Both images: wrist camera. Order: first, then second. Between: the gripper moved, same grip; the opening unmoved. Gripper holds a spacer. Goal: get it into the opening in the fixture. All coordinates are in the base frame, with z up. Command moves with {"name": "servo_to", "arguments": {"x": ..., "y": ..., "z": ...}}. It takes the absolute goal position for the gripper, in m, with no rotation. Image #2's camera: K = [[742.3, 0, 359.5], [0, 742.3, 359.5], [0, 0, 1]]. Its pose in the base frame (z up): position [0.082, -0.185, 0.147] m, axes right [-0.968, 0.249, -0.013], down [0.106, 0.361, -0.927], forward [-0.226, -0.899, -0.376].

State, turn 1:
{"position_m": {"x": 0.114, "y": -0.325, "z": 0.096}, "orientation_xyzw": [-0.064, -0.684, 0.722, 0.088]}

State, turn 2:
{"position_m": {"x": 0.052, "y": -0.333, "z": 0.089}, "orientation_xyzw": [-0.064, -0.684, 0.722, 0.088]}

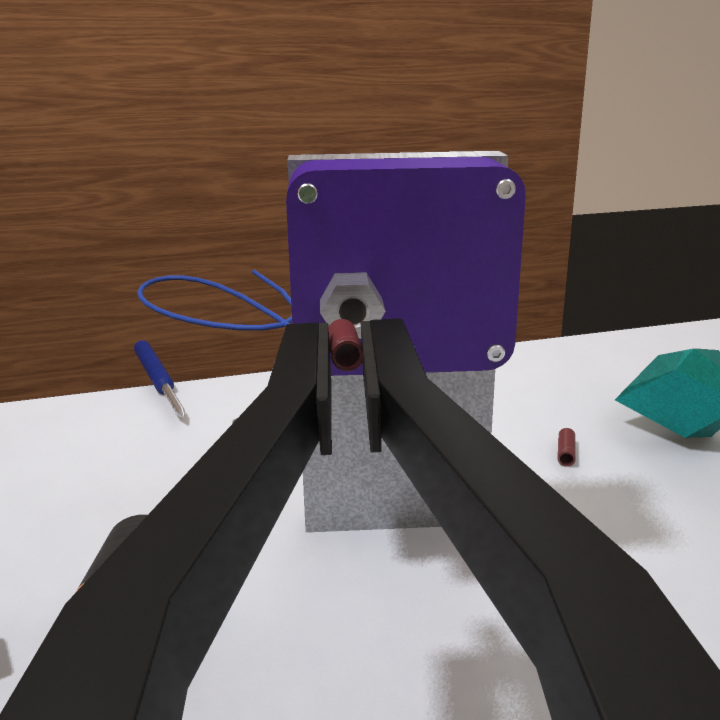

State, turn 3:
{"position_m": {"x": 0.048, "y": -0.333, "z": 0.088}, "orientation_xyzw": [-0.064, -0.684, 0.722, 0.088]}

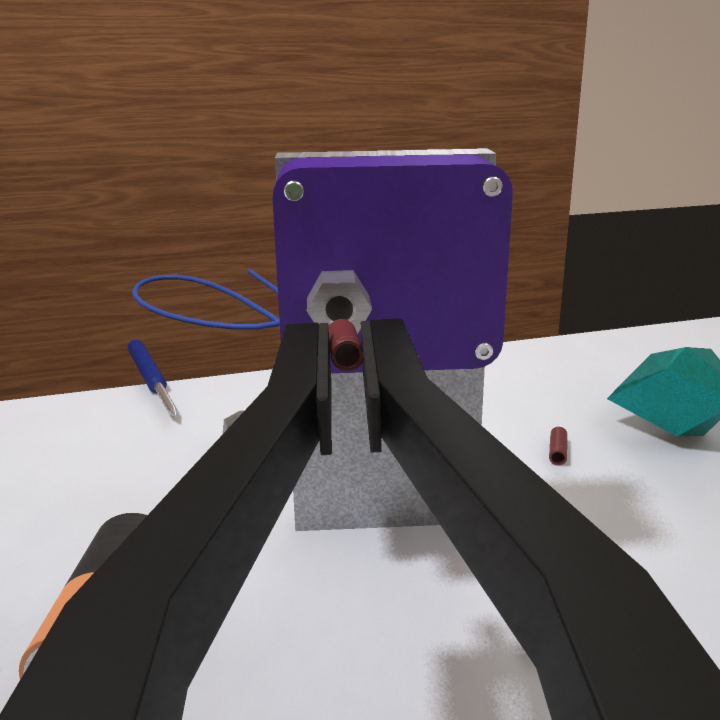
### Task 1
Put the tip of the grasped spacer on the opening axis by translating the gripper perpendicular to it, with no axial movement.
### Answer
{"name": "servo_to", "arguments": {"x": 0.048, "y": -0.333, "z": 0.088}}

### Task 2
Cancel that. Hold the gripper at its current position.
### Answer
{"name": "servo_to", "arguments": {"x": 0.048, "y": -0.333, "z": 0.088}}
